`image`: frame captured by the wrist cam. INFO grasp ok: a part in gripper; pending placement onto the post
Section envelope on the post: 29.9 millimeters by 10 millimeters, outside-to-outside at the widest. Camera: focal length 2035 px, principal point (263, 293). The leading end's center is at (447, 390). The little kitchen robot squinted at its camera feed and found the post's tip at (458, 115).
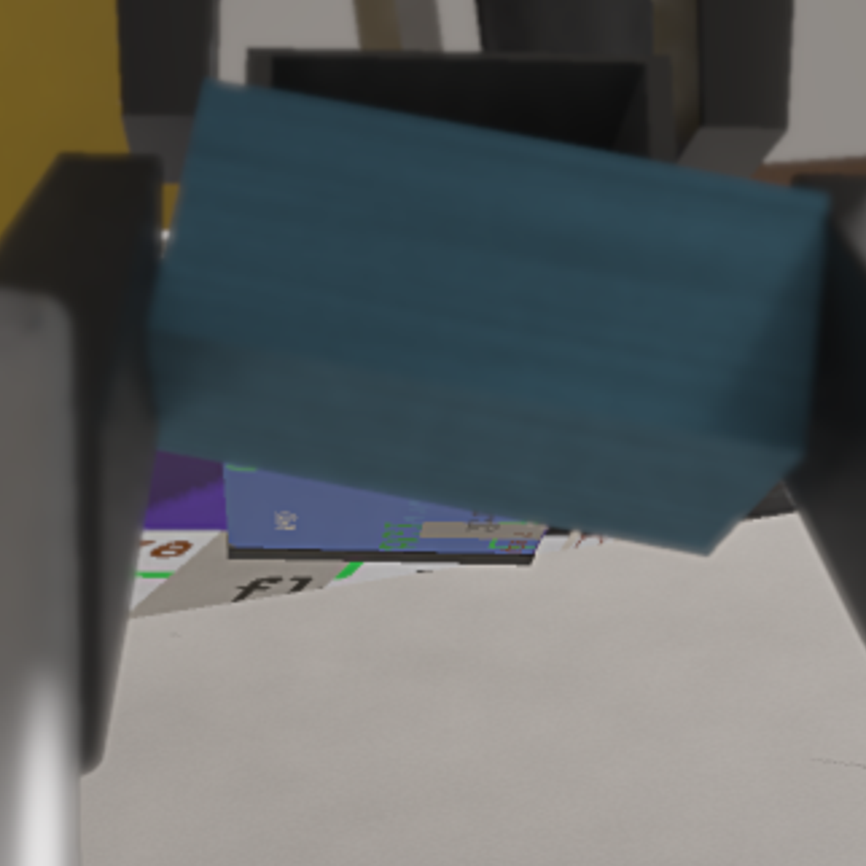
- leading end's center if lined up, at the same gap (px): (463, 94)
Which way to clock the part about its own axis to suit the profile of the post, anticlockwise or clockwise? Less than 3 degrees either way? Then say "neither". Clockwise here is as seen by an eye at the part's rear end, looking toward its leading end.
anticlockwise
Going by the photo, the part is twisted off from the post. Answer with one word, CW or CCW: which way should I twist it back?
CCW
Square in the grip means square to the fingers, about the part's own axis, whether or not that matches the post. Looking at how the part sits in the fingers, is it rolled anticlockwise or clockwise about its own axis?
clockwise
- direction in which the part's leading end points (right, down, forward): [-0.03, 0.37, 0.93]
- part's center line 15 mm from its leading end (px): (478, 304)
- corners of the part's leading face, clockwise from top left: (202, 232), (732, 333), (706, 558), (154, 450)
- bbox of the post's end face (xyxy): [241, 46, 677, 185]
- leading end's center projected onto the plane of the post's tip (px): (443, 405)
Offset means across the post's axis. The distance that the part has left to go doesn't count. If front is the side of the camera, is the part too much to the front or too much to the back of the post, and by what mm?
Too much to the front, 20.9 mm.
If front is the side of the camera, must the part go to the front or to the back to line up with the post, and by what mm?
To the back, 20.9 mm.
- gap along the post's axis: 3.3 mm
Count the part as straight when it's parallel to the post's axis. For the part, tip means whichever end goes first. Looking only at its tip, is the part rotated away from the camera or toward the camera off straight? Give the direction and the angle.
Toward the camera, 2°
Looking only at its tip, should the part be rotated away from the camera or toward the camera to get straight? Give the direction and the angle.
Away from the camera, 2°
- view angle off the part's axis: 21 degrees
